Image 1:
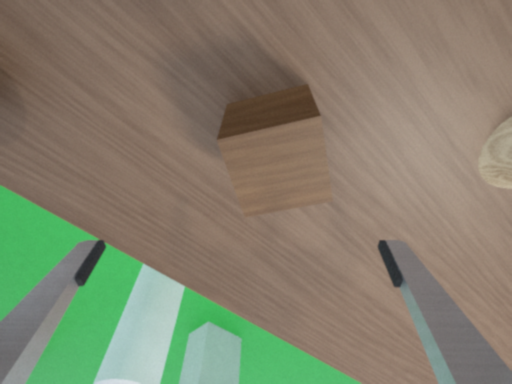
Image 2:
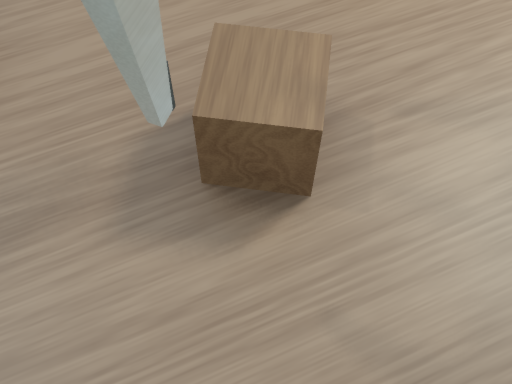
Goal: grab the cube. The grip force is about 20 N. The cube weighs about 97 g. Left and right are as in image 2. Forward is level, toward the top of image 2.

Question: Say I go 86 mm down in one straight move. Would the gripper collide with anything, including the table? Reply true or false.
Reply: false
